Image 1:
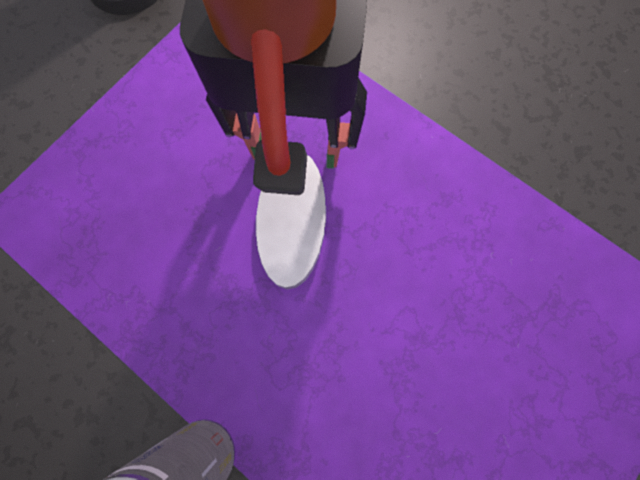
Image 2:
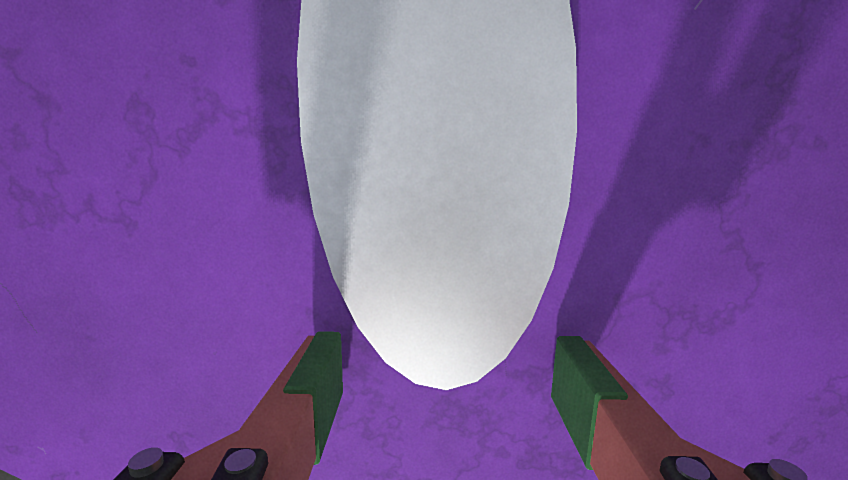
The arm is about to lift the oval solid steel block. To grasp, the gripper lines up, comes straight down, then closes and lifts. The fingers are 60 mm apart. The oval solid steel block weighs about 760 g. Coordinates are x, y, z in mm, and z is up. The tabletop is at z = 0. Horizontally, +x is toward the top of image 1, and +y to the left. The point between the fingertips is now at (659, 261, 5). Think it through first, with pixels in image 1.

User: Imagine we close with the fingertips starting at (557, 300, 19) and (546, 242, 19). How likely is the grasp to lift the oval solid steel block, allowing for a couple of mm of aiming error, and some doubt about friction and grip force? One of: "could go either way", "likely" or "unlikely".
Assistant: Open fingertips: (246, 258) and (315, 272)
Their height above the table: 19 mm
Way in: clear.
Between the pads: nothing. They close 3 mm short of it.
Answer: unlikely
